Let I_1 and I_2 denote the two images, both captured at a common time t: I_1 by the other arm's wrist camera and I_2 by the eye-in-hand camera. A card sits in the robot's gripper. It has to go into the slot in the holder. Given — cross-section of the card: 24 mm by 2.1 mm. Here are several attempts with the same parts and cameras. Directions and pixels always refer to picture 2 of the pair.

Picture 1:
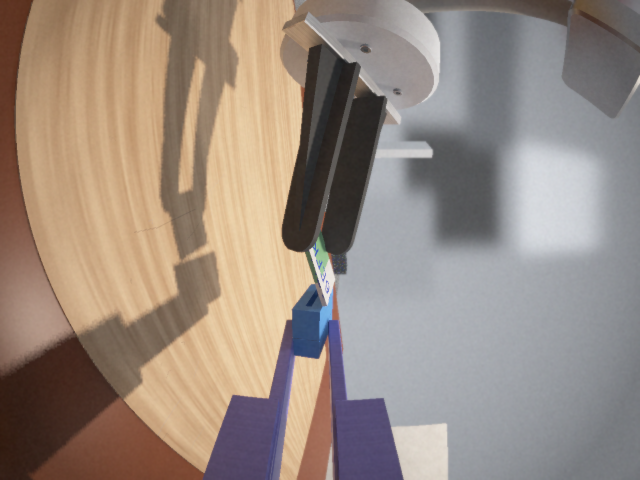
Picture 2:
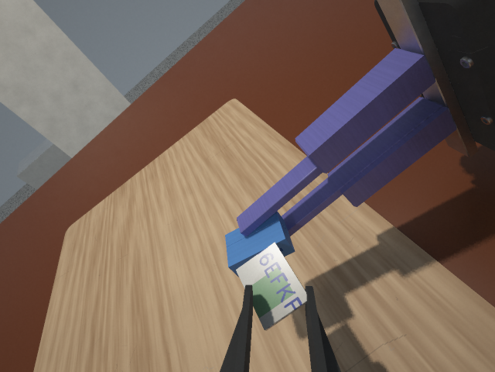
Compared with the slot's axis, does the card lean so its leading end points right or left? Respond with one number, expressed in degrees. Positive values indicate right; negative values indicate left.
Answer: -15
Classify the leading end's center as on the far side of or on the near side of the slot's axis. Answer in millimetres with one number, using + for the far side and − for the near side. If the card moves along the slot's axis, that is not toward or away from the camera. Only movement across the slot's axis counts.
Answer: -6
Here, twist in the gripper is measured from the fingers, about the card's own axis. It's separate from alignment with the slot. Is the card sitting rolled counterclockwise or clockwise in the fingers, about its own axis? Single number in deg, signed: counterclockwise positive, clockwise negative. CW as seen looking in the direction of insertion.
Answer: 22
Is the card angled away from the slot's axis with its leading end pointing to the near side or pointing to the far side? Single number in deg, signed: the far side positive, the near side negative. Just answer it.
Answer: -10
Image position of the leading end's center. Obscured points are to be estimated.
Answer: (255, 256)
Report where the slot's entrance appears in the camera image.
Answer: (261, 259)
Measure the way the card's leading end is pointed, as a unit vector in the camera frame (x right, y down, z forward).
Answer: [-0.41, -0.63, 0.66]

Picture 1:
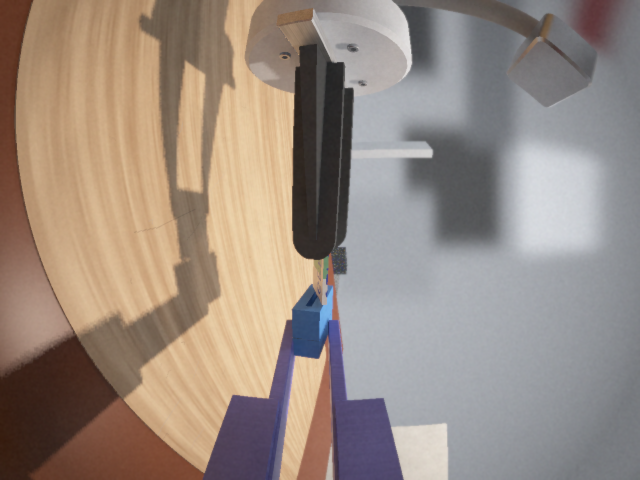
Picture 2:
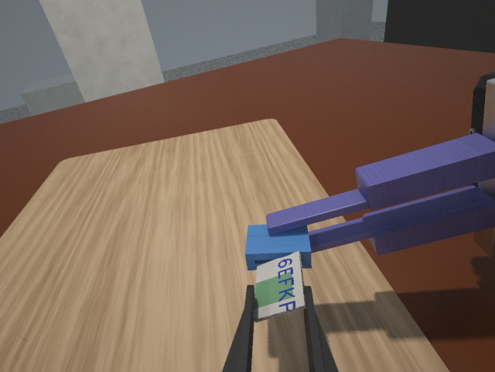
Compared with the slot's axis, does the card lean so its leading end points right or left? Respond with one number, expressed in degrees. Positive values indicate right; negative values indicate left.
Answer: 0
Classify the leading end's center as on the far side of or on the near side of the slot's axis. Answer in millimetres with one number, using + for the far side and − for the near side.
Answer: -2
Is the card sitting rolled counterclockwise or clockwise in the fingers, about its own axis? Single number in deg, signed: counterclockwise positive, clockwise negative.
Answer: 26
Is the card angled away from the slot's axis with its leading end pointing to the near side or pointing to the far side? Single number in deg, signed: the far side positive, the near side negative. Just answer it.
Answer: 1
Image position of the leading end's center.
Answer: (278, 259)
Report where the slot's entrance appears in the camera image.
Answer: (278, 261)
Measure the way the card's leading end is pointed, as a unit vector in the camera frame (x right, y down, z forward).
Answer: [0.08, -0.51, 0.86]

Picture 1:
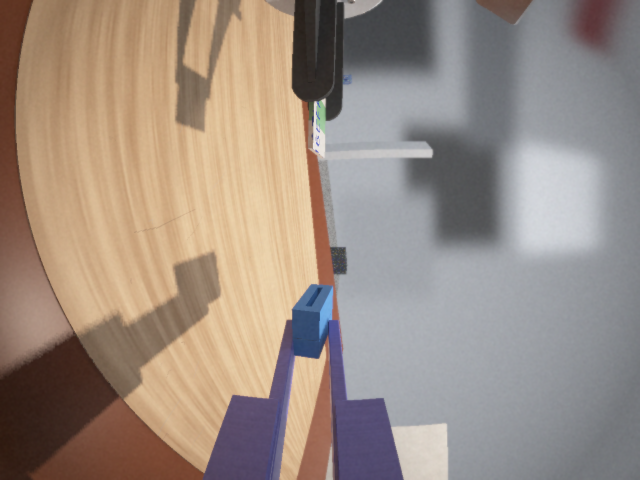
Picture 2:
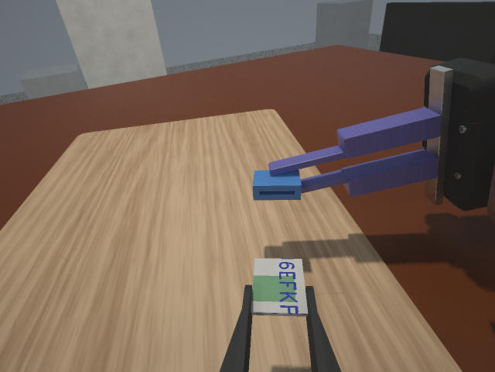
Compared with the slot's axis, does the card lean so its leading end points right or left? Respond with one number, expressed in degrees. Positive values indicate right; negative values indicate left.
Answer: 0
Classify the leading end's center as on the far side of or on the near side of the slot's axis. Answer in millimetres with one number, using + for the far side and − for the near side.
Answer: 0
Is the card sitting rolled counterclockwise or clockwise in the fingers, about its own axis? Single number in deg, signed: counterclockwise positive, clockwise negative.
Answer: 0
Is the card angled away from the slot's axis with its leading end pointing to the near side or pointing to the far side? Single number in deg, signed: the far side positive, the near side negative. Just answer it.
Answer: 0
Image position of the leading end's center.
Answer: (278, 259)
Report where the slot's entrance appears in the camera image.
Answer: (276, 193)
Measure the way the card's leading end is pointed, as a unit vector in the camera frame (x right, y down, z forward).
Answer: [0.08, -0.51, 0.86]

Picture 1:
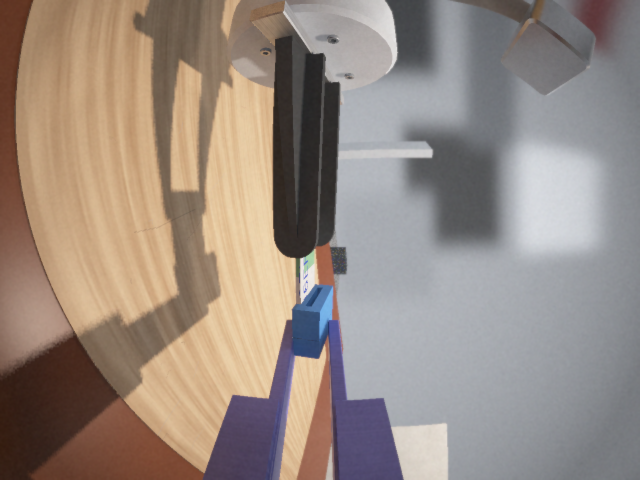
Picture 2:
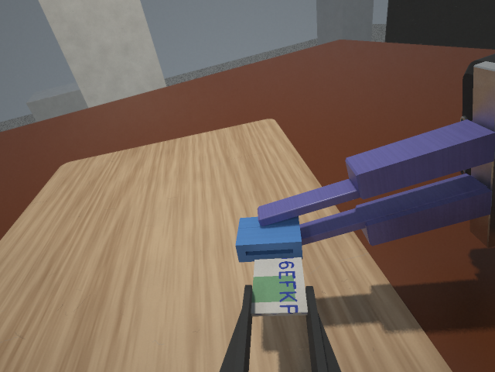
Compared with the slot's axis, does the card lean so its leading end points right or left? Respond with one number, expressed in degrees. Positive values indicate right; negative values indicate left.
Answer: 0
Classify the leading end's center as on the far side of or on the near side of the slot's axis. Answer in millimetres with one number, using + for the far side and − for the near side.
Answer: 3
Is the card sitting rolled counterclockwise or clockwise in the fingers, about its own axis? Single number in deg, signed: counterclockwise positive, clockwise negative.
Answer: 5
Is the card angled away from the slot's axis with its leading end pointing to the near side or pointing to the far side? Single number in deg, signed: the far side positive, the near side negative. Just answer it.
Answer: 0
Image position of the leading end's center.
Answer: (277, 259)
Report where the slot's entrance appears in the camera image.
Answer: (269, 252)
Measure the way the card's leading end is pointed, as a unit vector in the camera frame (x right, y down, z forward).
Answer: [0.07, -0.51, 0.86]
